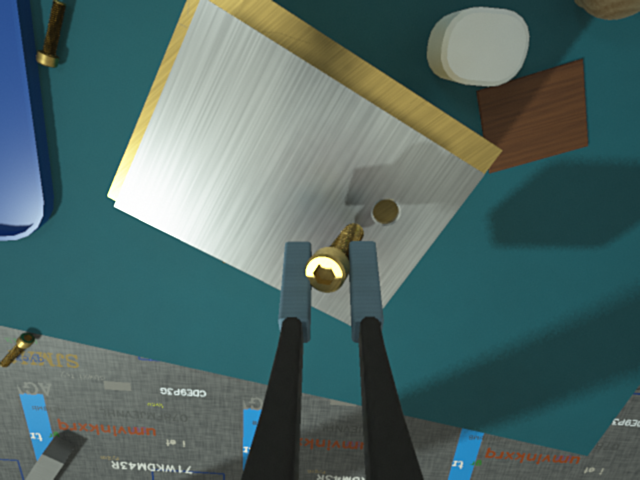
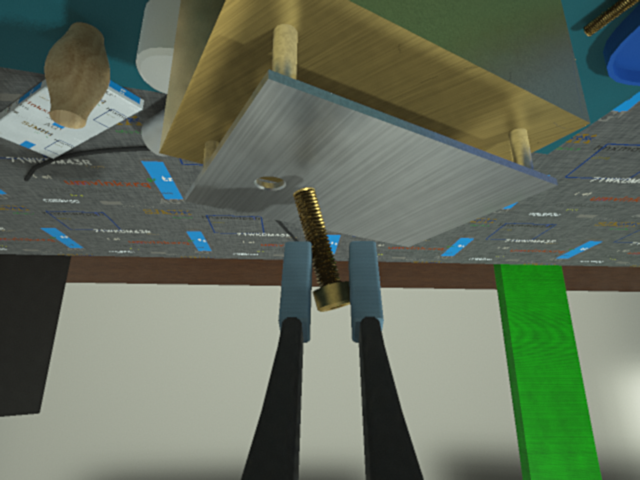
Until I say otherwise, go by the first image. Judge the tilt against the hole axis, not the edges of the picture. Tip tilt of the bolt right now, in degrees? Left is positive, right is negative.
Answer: -14°

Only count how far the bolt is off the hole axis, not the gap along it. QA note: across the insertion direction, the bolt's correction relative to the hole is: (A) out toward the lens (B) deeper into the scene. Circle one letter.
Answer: A

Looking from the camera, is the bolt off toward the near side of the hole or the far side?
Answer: Far side

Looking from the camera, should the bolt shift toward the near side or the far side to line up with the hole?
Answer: Near side

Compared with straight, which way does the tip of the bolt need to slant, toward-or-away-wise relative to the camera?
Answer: Toward the camera

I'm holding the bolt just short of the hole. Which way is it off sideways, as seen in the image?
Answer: Left.
